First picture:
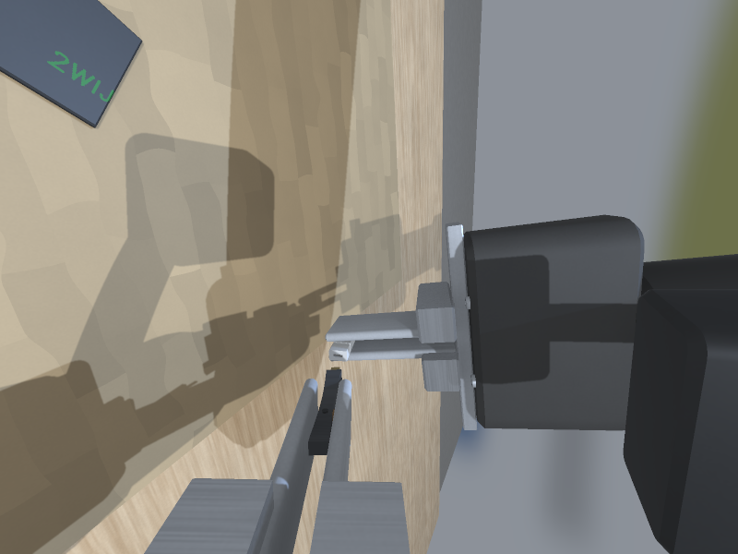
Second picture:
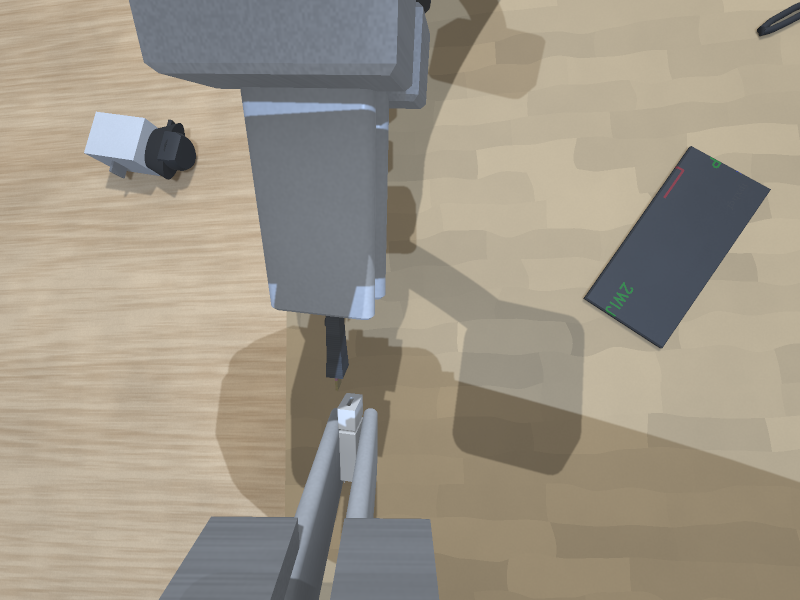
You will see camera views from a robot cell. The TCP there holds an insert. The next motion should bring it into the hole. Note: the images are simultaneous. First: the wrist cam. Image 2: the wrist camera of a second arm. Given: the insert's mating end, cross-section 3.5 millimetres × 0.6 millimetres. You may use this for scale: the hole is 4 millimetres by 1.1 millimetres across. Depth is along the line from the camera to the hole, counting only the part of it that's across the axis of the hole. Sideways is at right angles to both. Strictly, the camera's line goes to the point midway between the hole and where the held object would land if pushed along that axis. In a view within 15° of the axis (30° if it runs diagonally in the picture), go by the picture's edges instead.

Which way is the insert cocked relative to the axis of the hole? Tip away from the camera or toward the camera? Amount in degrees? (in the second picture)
9° away

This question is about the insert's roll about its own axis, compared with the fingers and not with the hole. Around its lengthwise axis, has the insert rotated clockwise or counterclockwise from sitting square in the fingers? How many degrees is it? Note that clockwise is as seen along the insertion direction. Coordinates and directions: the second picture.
Unclear from this view: probably between 10° clockwise and 20° counterclockwise. A closer look or another angle would help.

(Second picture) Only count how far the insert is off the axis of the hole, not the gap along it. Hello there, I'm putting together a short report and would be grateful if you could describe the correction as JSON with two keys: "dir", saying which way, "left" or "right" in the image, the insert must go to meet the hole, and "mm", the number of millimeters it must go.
{"dir": "right", "mm": 3}

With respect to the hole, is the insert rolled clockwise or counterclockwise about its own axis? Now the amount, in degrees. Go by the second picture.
Hard to tell from this view: probably between 12° clockwise and 18° counterclockwise. A closer look or another angle would help.

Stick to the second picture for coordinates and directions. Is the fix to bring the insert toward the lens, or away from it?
Toward the lens, 1 mm.

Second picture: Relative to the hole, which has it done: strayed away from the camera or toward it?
away
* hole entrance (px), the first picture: x=337, y=355
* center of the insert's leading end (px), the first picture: x=335, y=367
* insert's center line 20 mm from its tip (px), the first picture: x=329, y=398
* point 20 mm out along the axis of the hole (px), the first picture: x=324, y=384
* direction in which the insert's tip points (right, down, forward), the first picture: [0.00, -0.23, 0.97]
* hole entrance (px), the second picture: x=350, y=401
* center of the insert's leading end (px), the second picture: x=338, y=386
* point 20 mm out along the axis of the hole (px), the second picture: x=348, y=331
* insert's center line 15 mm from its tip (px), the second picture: x=336, y=338
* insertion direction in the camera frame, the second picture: [-0.02, 0.96, 0.28]
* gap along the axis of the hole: 4 mm
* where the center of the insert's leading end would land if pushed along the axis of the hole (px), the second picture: x=339, y=400
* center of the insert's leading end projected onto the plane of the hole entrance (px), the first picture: x=338, y=362

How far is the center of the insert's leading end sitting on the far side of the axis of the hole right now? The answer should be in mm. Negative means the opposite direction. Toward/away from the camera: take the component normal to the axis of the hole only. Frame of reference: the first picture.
3
